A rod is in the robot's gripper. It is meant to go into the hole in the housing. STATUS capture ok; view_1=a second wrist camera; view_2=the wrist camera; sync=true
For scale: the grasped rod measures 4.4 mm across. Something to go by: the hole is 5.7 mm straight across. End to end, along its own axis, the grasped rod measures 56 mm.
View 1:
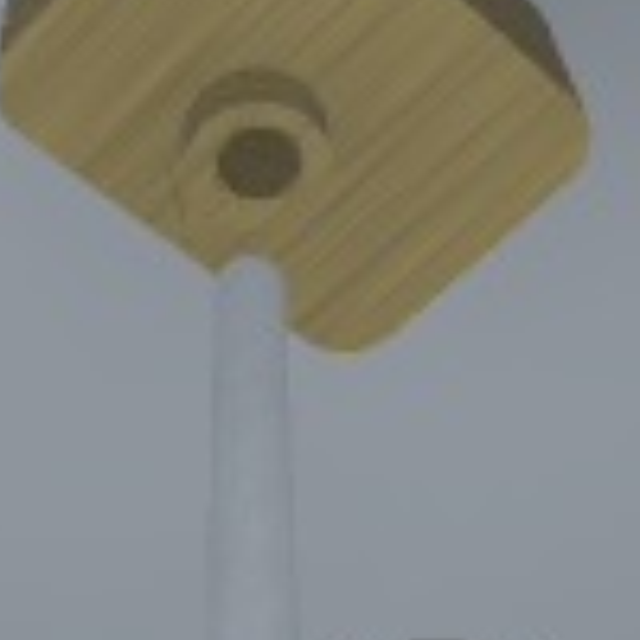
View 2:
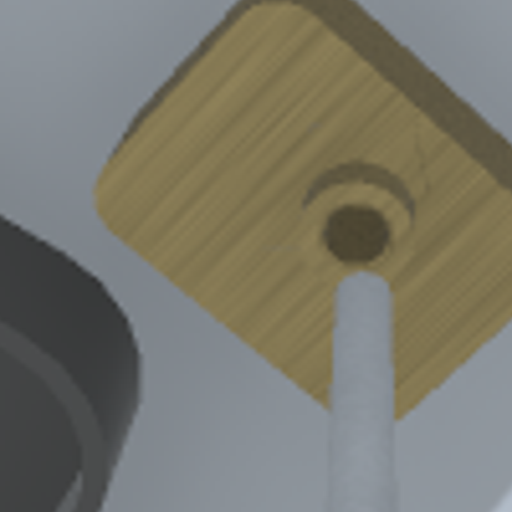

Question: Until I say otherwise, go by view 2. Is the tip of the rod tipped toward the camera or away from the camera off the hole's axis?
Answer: toward
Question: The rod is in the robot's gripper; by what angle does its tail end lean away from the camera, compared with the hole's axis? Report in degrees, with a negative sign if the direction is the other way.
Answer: 3.8
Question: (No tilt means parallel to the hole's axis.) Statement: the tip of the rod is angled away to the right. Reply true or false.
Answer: false
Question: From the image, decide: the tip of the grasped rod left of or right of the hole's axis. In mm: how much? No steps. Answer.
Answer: 1 mm right
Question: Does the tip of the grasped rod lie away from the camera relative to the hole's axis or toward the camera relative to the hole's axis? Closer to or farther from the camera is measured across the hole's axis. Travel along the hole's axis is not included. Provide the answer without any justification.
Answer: toward
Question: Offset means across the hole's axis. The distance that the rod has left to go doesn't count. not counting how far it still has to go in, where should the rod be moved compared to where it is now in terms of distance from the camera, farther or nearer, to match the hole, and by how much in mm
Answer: farther, 1 mm
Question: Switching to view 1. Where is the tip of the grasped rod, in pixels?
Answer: x=249, y=286
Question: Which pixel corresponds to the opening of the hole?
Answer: x=259, y=168
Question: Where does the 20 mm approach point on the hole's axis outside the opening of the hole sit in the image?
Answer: x=275, y=342
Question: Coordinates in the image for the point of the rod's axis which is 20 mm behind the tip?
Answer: x=251, y=482
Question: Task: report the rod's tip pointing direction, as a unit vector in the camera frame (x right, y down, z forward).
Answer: [-0.01, -0.53, 0.85]
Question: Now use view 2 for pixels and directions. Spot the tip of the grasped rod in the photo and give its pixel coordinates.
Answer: x=363, y=296
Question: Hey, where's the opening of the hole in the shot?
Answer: x=356, y=237
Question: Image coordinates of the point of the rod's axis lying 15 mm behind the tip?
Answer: x=362, y=404
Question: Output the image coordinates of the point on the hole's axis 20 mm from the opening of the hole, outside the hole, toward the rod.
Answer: x=342, y=343
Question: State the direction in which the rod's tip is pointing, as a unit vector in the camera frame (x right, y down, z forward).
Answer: [0.01, -0.50, 0.87]
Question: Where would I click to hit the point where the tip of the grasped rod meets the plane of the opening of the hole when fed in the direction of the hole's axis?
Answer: x=370, y=230
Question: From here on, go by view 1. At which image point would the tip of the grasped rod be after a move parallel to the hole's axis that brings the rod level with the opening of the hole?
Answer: x=241, y=176
